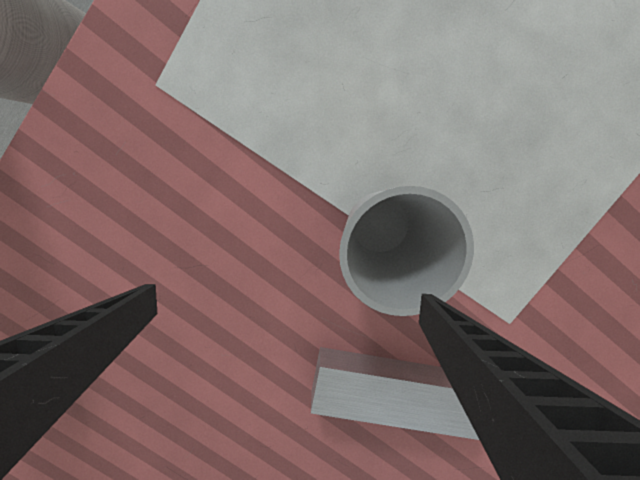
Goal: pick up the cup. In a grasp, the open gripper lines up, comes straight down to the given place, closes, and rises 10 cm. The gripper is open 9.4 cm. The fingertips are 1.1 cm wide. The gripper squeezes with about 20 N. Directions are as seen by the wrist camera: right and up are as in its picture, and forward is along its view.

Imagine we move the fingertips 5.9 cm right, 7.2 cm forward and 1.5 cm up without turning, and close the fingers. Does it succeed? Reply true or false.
true

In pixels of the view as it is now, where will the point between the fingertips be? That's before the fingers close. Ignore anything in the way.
(404, 253)
